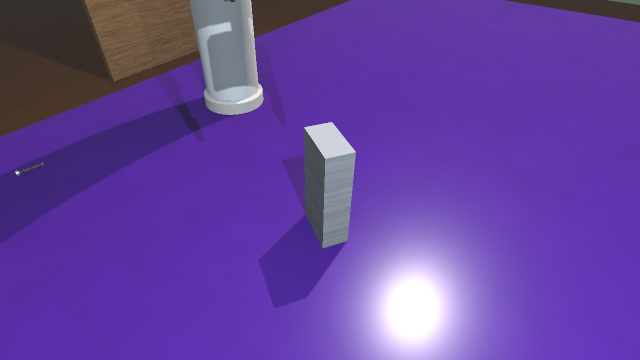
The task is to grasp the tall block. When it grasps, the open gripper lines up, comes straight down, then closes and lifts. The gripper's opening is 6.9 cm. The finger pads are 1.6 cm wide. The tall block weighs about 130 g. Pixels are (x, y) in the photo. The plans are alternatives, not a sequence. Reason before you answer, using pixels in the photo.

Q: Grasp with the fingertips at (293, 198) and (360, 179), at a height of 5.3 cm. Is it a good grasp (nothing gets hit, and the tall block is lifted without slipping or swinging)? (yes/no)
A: Way in: clear.
The fingers overlap it by 5.5 cm from their tips.
Width at the pads: 2.6 cm
Once gripped, the pads press on it head-on.
Weight: about 130 g
Center of mass: (327, 187), 0.1 cm horizontally from the middle of where it's gripped
The pads can hold that.
Answer: yes

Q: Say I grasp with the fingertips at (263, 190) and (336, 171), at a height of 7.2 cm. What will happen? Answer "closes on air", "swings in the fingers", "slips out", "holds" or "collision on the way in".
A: Way in: a finger hits the tall block at (334, 133).
Answer: collision on the way in

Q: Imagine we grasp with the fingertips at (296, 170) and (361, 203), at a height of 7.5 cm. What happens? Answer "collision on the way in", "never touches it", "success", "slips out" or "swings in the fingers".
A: Way in: clear.
The fingers overlap it by 3.3 cm from their tips.
They meet a corner or a slope.
That's too steep for friction to hold.
Answer: slips out

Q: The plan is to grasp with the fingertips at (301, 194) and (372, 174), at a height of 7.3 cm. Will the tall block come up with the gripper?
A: Way in: clear.
The fingers overlap it by 3.5 cm from their tips.
Width at the pads: 2.6 cm
Once gripped, the pads press on it head-on.
Weight: about 130 g
Center of mass: (327, 187), 2.1 cm horizontally from the middle of where it's gripped
The pads can hold that.
Answer: Yes.

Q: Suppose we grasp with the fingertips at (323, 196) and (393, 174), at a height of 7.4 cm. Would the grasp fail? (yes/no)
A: Way in: clear.
The fingers overlap it by 3.4 cm from their tips.
Width at the pads: 3.1 cm
Once gripped, the pads press on it head-on.
Weight: about 130 g
Center of mass: (327, 187), 2.4 cm horizontally from the middle of where it's gripped
The pads can hold that.
Answer: no
